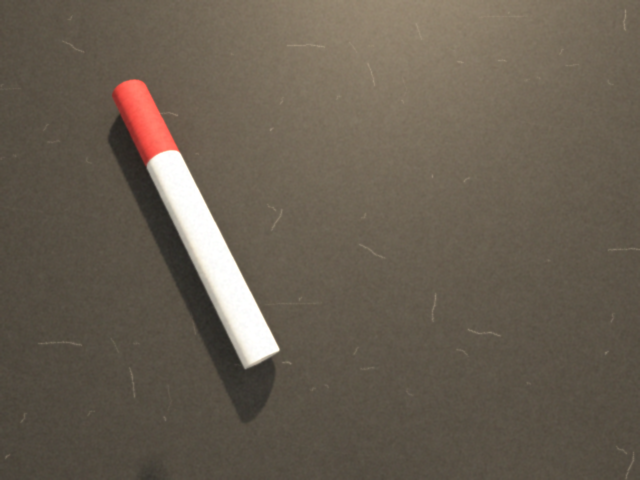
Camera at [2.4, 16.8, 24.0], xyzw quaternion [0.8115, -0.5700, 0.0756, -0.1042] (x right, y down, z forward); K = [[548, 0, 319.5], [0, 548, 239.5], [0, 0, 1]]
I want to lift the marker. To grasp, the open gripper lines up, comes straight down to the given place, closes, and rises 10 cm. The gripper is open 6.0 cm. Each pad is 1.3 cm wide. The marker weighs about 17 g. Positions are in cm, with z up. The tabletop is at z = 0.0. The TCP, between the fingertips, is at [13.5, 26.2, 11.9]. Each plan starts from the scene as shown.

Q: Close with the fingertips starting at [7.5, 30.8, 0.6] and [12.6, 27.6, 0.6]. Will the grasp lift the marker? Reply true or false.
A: true

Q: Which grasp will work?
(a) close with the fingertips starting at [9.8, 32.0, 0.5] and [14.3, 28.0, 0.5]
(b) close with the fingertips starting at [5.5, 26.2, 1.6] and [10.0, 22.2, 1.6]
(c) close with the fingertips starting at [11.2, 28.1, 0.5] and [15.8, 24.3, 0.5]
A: (a)

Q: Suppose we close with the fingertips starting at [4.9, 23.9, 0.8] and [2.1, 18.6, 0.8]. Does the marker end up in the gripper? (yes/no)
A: no

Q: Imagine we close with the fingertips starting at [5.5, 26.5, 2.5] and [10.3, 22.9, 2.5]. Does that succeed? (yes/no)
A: no

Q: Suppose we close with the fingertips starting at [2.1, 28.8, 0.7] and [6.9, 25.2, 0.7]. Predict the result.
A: A finger hits the marker on the way in.

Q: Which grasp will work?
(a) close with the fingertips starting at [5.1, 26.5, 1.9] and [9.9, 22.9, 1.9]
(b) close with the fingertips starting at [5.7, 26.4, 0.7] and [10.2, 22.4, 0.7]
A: (b)

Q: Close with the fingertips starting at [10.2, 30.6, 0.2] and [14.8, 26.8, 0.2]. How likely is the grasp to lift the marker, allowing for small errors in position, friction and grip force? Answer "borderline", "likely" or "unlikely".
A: likely
